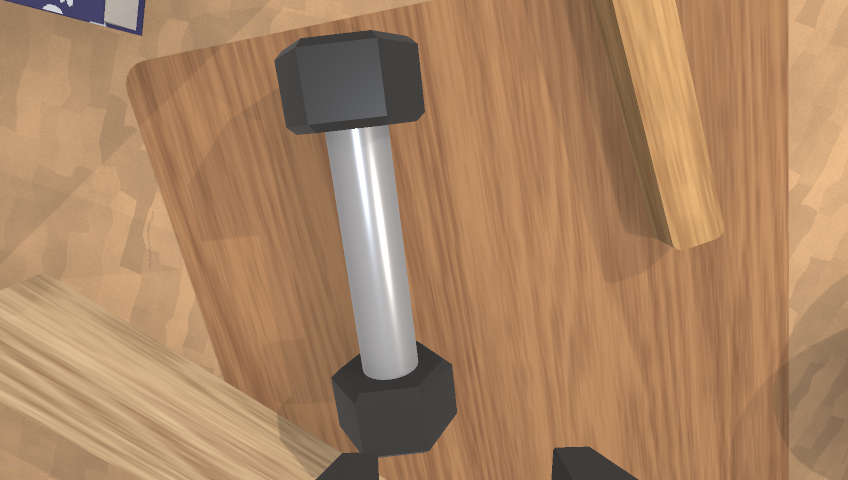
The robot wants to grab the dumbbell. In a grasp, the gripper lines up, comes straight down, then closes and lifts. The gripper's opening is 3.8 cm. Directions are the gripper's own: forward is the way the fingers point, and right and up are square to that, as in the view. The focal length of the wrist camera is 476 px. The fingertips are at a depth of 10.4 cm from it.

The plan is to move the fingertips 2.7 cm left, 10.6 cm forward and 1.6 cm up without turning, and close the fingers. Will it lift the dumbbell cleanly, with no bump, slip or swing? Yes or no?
Yes

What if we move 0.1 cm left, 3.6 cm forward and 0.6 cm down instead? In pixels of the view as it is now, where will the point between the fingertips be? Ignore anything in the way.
(448, 401)

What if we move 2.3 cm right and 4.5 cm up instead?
(584, 273)

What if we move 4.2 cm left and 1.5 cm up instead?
(266, 414)

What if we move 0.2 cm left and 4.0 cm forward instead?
(445, 375)

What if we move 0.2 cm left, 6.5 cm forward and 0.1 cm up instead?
(440, 335)

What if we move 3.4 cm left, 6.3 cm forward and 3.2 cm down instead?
(353, 424)

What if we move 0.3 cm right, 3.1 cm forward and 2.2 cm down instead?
(463, 457)
